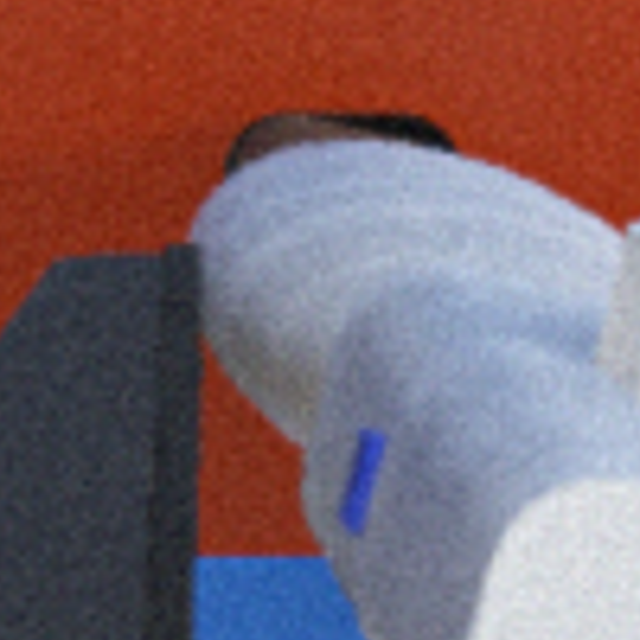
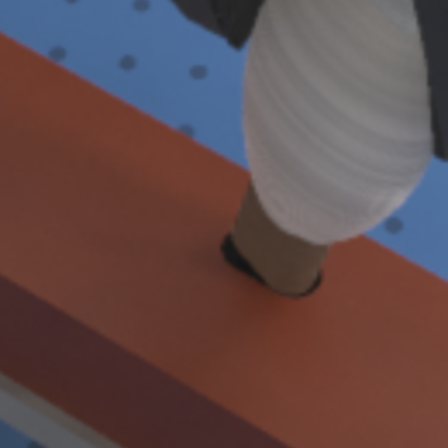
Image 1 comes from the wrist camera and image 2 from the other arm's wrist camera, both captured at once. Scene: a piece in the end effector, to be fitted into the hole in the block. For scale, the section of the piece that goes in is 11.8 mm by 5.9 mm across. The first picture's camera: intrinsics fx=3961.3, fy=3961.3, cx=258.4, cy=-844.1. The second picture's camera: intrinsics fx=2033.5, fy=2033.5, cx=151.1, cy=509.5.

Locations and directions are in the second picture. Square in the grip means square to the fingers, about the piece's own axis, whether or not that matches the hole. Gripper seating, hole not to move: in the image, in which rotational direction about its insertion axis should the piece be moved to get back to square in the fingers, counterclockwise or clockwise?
Counterclockwise
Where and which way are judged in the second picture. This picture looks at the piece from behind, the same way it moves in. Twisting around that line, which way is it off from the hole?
Clockwise.
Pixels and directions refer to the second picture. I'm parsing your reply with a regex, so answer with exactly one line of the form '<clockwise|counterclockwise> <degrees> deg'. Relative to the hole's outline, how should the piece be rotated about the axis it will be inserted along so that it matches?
counterclockwise 16 deg
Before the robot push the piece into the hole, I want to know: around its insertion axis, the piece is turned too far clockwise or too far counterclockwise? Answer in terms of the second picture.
Too far clockwise
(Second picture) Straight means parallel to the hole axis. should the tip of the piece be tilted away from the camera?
no
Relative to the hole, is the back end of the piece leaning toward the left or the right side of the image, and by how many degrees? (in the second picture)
Toward the right side, 9 degrees
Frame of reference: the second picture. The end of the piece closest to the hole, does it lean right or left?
It leans left.
